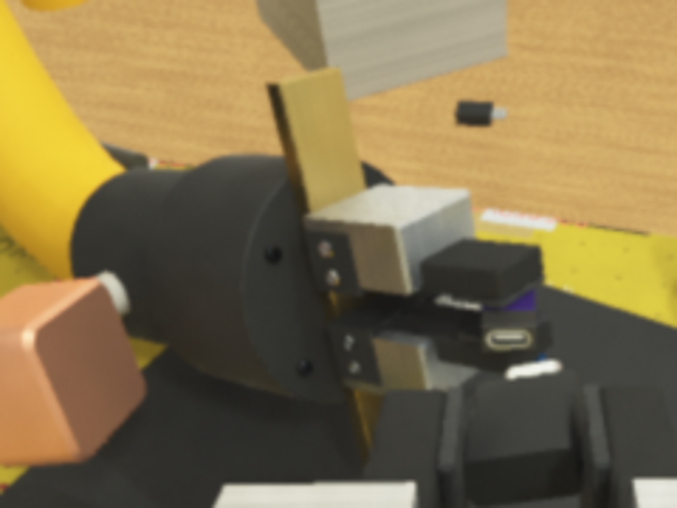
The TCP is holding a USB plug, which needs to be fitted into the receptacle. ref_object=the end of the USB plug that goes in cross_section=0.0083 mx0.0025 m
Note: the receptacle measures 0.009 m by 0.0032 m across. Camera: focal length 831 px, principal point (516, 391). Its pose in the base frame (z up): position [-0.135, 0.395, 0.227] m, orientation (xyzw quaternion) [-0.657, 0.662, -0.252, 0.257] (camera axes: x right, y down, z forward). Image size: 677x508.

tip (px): (534, 371)
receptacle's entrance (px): (509, 339)
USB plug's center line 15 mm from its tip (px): (527, 429)
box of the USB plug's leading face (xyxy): [506, 360, 562, 381]
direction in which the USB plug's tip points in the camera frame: [0.08, -0.53, 0.84]
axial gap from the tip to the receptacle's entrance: 0.069 m
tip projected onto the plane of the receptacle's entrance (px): (527, 207)

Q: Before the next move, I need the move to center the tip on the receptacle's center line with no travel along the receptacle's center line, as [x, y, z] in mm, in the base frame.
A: [-8.6, 4.6, -31.4]

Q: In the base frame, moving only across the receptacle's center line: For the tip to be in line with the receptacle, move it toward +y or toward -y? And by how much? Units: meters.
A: 0.005 m +y

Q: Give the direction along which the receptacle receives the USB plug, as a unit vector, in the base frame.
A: [0.96, 0.00, -0.26]

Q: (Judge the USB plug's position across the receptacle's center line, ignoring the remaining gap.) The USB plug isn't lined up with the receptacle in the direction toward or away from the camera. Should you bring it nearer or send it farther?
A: Farther

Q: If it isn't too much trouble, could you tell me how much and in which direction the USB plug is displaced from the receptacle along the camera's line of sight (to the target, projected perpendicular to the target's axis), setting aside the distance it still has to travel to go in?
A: 33 mm toward the camera

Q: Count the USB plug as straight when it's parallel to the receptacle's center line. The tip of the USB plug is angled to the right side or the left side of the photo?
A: It is angled to the right side.

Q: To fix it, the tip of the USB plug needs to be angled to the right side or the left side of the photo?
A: It needs to be angled to the left side.

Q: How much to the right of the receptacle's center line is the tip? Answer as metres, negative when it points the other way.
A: 0.005

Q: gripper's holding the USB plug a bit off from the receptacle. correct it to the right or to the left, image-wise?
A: to the left

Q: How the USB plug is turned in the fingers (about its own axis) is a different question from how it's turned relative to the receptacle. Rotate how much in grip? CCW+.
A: -12°

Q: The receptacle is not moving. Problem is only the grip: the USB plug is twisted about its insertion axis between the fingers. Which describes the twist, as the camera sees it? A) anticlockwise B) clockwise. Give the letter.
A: A

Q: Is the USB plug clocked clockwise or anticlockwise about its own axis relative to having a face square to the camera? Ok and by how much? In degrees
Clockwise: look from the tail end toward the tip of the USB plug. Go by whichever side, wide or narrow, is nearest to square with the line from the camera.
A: 19° anticlockwise

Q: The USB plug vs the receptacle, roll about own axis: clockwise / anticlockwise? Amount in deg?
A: 13° anticlockwise

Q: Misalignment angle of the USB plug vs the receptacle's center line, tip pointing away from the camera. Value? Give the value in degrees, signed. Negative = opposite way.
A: 0
